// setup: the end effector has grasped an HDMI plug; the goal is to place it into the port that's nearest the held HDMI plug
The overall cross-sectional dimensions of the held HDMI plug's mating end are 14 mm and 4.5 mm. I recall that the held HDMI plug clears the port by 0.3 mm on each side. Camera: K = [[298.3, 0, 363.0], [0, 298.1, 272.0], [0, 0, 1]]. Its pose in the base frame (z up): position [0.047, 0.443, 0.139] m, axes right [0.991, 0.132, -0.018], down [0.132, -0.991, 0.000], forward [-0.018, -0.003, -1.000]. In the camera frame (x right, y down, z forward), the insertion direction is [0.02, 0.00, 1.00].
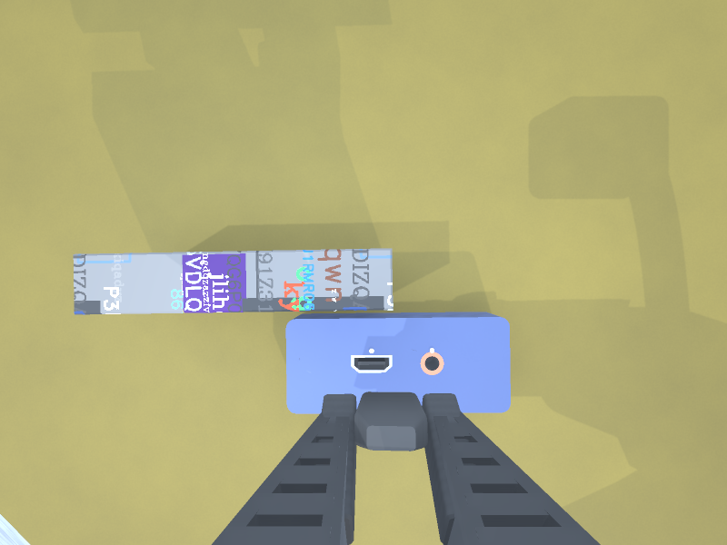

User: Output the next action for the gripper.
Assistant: Tilt the HDMI plug's tail end 2° right and 11° away from the camera, pivoting on its tip. Move the HDMI plug 5.1 mm left and 5.3 mm toward the camera. Then push it straight in.
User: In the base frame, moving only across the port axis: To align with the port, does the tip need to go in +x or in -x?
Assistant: -x
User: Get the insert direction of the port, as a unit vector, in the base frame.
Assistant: [0.00, 0.00, -1.00]
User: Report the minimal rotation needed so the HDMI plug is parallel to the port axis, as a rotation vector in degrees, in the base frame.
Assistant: [10, 5, 0]
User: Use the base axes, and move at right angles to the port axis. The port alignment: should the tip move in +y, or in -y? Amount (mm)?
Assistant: 3.9 mm +y
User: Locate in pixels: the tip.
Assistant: (389, 398)
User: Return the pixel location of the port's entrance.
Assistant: (371, 363)
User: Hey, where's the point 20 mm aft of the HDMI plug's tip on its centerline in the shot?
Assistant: (389, 415)
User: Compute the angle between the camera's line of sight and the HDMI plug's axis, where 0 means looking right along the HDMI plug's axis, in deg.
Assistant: 12
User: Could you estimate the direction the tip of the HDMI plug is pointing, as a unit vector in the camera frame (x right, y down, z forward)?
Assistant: [0.07, 0.19, 0.98]
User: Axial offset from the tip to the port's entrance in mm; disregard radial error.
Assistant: 22.7 mm
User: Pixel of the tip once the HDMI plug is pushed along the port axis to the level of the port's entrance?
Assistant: (385, 375)
